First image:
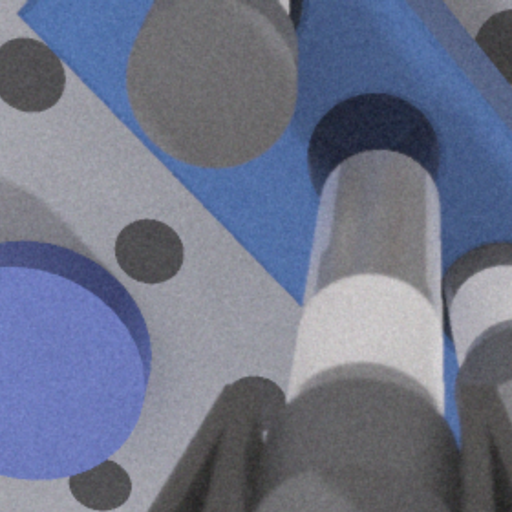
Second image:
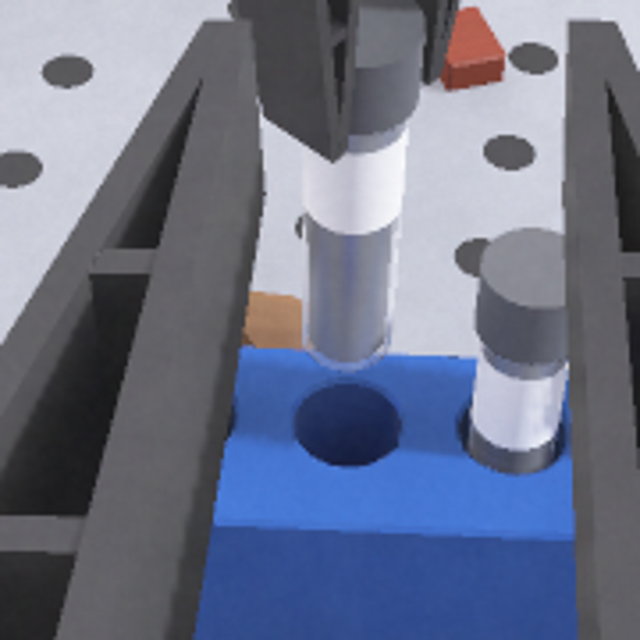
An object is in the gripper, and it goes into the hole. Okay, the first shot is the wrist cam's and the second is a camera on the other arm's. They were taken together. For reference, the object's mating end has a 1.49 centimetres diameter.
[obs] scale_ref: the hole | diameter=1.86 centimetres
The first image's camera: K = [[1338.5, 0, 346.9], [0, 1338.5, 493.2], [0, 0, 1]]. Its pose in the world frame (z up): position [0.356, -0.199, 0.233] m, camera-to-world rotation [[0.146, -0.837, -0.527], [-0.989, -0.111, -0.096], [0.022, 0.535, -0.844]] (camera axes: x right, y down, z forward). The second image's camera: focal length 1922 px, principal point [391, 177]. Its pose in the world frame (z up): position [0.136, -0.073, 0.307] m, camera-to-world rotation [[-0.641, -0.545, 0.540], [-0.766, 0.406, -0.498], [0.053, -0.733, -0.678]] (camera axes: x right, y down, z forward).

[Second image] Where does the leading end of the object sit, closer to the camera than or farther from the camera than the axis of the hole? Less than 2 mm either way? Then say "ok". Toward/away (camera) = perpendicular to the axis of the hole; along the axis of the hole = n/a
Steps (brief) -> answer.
The second image: tip at [346, 338], hole at [347, 421]
The first image: tip at [380, 204], hole at [373, 161]
Let g be the gap along the axis, d the offset away from the second image's camera, and s the offset to the right in the second image
s ≈ -1.0 mm
In the second image it looks 13.6 mm out along the axis: 0.64 g + 0.77 d = 13.6
In the first image it looks 5.2 mm out along the axis: 0.32 g - 0.52 d + 0.79 s = 5.2
Solving: g = 20.2 mm, d = 0.9 mm
=> ok
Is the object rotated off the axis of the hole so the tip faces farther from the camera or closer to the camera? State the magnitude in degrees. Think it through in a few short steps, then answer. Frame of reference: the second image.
If it were straight, the object would be seen about 42° from end-on
It's seen about 37° from end-on
Its tail end leans 42 - 37 = 5° closer to the camera, so its tip points farther from the camera
=> farther, 5 degrees
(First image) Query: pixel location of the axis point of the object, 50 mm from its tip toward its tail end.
[364, 416]
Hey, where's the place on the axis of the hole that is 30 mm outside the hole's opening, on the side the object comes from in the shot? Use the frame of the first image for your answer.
[383, 243]
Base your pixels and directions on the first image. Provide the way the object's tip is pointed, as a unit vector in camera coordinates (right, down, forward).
[0.05, -0.58, 0.81]
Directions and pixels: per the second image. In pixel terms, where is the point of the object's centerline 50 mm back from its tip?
[355, 129]
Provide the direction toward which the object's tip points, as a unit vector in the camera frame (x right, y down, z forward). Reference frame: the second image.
[-0.04, 0.67, 0.74]
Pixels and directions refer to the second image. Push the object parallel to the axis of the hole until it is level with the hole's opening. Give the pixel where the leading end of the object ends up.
[342, 417]
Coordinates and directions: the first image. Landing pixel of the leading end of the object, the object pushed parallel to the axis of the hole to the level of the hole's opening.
[373, 152]
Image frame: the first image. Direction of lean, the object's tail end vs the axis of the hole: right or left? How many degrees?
left, 4 degrees
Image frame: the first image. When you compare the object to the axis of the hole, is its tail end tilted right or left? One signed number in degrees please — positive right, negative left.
-4
